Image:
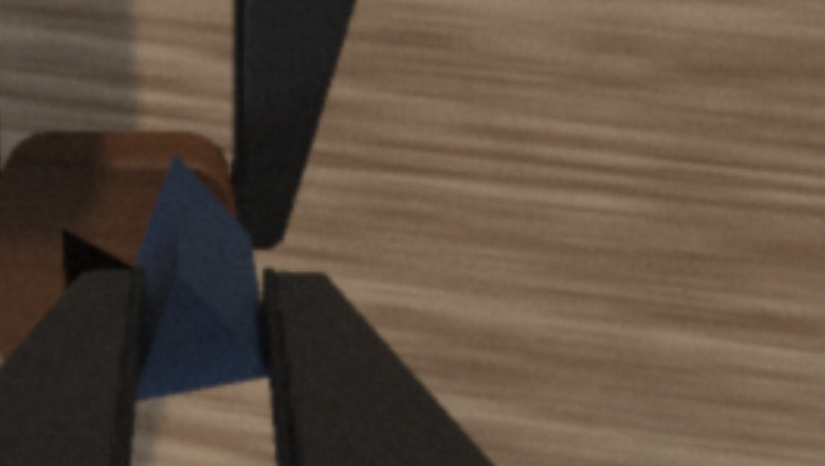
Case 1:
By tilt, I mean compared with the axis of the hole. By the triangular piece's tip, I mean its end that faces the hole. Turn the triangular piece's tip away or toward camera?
away
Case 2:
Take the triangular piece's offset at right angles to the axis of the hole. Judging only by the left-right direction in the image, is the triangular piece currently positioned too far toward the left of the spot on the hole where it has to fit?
No
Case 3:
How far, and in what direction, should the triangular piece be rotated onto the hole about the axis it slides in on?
19 degrees counterclockwise
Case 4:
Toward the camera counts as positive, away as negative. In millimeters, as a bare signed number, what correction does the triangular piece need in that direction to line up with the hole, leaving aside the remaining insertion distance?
-10.2
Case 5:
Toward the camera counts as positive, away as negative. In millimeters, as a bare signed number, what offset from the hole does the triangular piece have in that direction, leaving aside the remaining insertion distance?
10.2
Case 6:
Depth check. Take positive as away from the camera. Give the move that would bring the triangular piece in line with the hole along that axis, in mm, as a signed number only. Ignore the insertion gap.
+10.2
